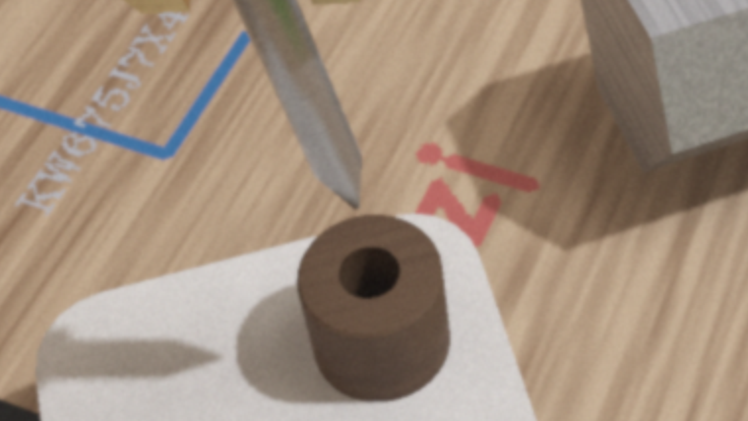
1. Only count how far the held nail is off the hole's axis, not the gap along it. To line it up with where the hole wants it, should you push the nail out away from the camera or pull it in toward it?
Push out
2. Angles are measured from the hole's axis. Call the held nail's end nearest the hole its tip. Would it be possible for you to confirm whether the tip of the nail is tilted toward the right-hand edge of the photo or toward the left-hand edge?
It is tilted toward the right-hand edge.
